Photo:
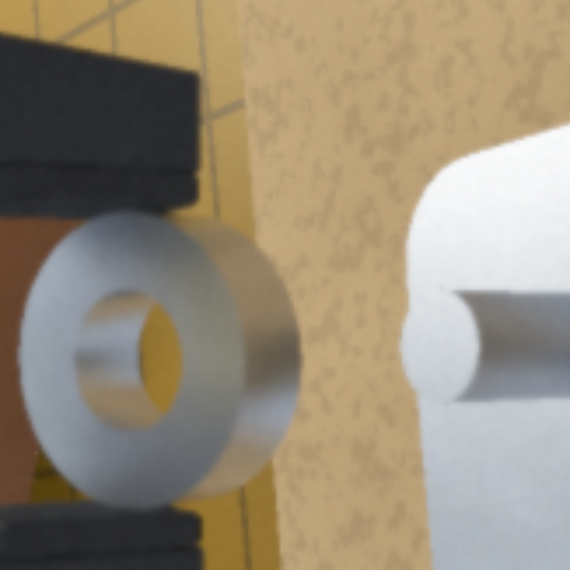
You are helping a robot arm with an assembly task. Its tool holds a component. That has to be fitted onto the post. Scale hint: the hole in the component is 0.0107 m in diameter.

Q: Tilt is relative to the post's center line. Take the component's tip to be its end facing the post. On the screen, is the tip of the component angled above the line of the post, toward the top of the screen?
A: Yes
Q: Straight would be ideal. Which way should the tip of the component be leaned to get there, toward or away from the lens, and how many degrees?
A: Toward the lens, 16°
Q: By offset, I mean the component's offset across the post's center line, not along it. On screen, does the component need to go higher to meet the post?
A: Yes
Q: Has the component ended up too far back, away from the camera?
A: Yes
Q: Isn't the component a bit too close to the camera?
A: No
